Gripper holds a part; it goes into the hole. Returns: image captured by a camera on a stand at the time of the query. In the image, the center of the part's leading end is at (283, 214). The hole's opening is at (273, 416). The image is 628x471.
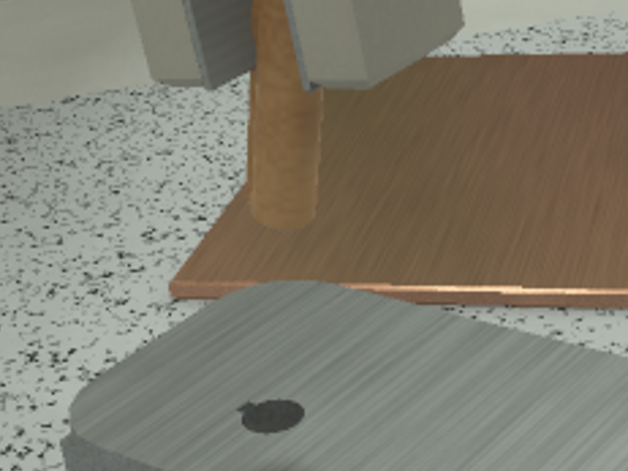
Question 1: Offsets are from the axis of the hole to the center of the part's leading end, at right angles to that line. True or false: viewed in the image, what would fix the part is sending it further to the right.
False
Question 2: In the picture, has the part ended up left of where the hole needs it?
No
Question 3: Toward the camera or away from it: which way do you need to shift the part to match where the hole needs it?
Toward
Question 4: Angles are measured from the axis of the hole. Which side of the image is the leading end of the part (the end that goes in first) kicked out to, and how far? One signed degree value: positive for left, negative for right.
9°
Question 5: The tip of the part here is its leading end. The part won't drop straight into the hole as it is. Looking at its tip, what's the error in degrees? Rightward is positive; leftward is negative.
-9°
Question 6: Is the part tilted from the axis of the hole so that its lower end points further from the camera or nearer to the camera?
Further
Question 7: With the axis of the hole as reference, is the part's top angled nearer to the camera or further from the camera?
Nearer
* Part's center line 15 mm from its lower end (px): (288, 115)
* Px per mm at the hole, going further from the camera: 3.6
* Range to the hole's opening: 22.3 cm
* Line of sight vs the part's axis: 58°
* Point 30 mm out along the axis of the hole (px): (243, 227)
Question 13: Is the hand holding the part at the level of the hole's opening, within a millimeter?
No
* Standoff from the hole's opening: 30 mm
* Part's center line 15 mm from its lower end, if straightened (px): (268, 110)
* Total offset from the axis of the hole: 6 mm
